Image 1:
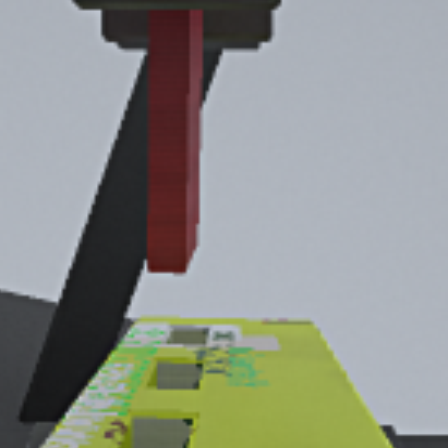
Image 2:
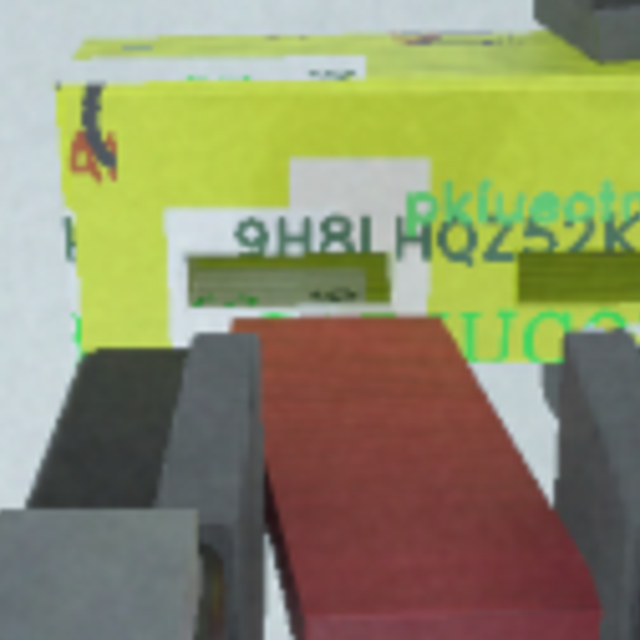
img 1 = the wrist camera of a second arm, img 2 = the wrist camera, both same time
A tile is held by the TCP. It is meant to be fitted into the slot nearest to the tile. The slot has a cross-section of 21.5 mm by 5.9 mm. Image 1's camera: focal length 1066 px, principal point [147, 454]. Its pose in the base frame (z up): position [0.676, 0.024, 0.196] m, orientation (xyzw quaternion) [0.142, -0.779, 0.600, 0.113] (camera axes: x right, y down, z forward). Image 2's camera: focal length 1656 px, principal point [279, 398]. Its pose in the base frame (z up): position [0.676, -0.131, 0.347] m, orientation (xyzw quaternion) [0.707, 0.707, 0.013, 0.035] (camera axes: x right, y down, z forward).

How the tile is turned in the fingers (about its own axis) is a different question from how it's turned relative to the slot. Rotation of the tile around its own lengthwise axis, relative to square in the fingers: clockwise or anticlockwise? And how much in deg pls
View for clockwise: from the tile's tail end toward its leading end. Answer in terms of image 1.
2.7° clockwise
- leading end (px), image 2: [334, 339]
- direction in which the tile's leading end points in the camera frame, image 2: [-0.11, -0.39, 0.91]

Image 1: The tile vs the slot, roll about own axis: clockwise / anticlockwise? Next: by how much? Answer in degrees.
2.7° clockwise

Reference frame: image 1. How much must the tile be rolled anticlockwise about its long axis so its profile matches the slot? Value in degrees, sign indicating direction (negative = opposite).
2.7
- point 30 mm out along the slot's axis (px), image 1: [192, 127]
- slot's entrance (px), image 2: [289, 281]

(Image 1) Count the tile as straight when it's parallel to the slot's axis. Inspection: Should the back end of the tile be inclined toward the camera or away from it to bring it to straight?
The back end should be inclined 8.1° away from the camera.
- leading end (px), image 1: [174, 258]
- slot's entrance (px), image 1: [187, 334]
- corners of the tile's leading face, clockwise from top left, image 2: [229, 316], [439, 313], [436, 361], [229, 365]
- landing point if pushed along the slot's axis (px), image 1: [172, 338]

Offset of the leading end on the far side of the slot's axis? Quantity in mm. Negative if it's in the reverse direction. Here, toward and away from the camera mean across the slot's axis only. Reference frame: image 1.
-4.6

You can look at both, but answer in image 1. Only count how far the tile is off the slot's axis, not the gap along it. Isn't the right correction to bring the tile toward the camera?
No
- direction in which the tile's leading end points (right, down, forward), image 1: [0.00, 0.93, 0.38]

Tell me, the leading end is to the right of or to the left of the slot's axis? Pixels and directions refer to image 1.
left
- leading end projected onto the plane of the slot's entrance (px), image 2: [334, 299]
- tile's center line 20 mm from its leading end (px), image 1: [176, 113]
